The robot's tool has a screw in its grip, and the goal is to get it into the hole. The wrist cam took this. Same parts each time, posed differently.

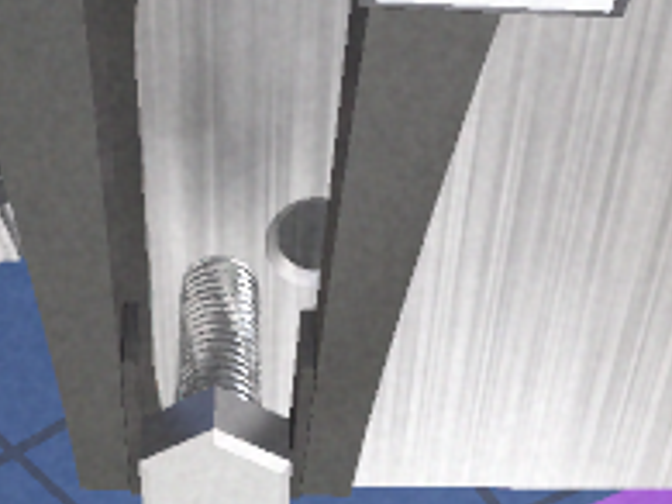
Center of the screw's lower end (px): (220,288)
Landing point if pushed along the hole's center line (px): (221,232)

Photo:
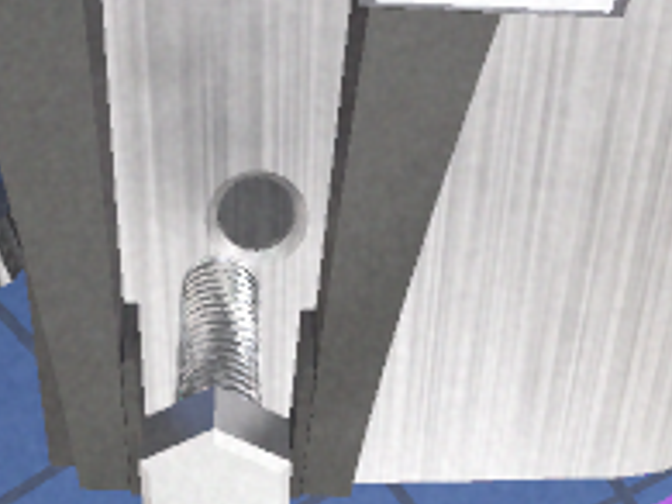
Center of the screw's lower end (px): (220,288)
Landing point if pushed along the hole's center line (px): (217,228)

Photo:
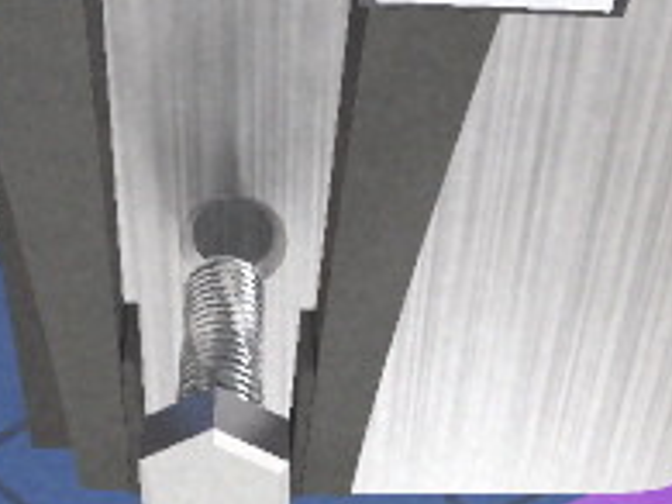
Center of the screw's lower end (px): (225,288)
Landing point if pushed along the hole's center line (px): (225,260)

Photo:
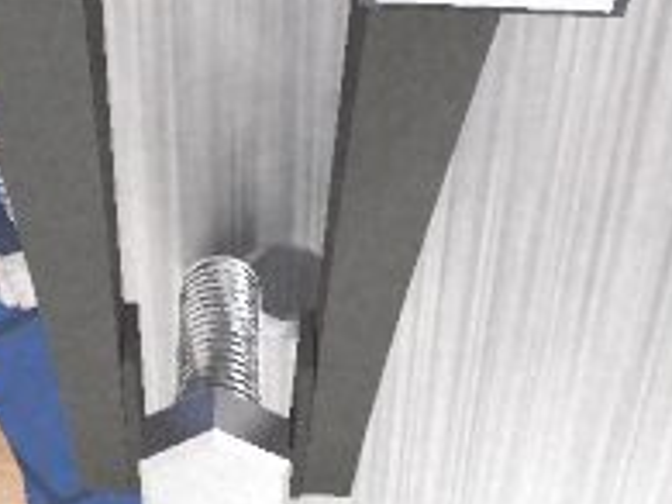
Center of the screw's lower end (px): (220,288)
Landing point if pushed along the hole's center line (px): (221,283)

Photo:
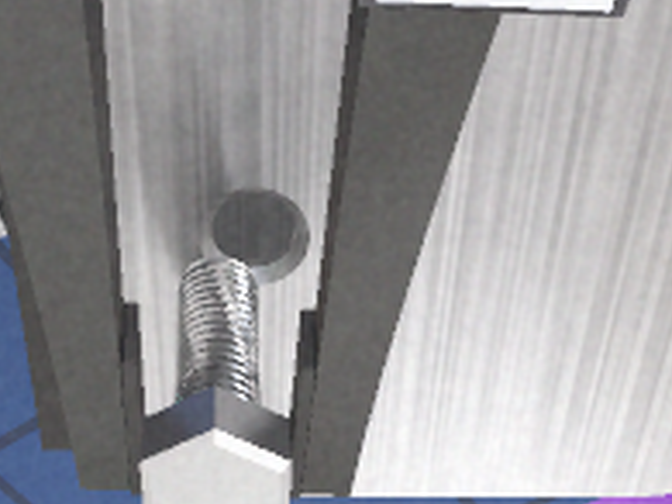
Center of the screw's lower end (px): (218,287)
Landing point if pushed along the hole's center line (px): (218,280)

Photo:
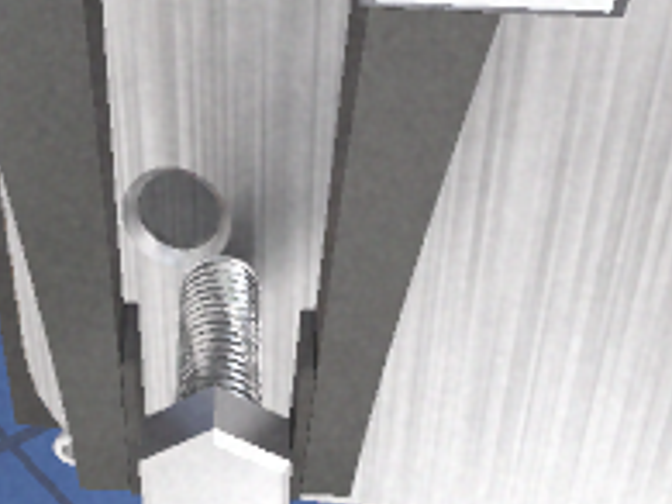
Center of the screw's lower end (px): (220,288)
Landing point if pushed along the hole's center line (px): (225,273)
